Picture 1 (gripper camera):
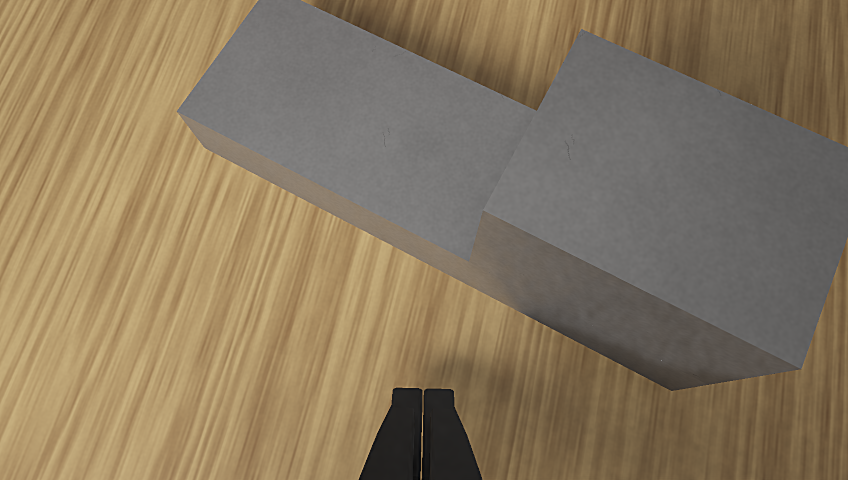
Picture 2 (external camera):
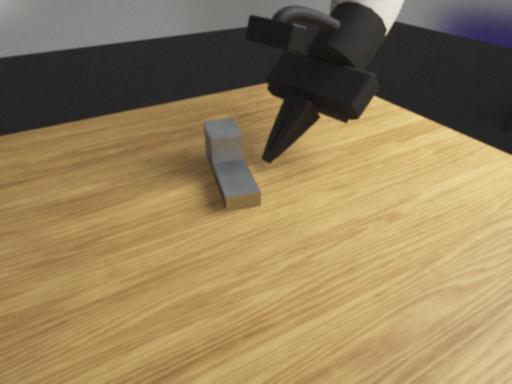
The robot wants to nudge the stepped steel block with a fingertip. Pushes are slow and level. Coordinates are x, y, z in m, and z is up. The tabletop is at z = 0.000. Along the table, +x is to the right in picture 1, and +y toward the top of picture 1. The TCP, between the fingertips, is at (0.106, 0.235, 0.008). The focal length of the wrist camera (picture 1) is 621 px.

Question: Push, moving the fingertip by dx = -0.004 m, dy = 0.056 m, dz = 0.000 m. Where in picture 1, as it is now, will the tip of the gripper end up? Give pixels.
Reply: (404, 133)

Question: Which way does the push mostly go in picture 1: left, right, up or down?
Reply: up

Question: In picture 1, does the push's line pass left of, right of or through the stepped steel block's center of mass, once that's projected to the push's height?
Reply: Left of it

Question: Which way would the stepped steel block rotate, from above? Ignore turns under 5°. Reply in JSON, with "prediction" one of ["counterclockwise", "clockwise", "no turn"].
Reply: {"prediction": "clockwise"}

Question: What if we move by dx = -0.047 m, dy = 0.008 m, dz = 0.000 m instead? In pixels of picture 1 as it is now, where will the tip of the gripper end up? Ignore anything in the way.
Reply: (177, 358)

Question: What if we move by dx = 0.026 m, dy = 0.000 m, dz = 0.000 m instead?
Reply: (560, 401)
